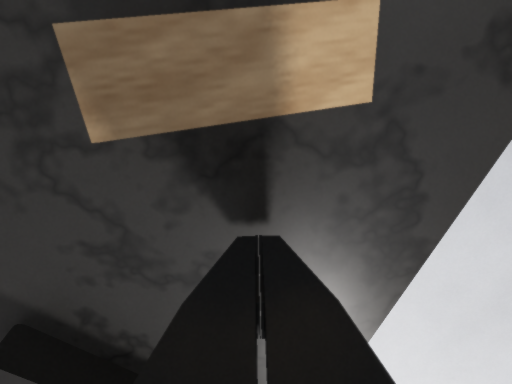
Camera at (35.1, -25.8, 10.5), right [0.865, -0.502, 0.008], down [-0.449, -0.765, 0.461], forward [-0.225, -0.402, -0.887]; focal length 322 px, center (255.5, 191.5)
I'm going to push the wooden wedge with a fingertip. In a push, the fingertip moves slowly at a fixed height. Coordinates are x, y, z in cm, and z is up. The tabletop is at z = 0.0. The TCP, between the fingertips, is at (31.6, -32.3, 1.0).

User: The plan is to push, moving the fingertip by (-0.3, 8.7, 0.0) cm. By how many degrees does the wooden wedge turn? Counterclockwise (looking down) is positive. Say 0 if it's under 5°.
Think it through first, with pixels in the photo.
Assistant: The push goes from (258, 251) to (82, 28).
In the photo, it goes mostly up.
The center of mass is at (202, 70).
The push's line passes left of the center of mass.
Pushing up, left of the center of mass, turns it clockwise.
Answer: -41

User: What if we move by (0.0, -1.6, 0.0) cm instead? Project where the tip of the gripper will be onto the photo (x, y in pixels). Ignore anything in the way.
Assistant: (279, 278)

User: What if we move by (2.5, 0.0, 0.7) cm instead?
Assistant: (323, 235)
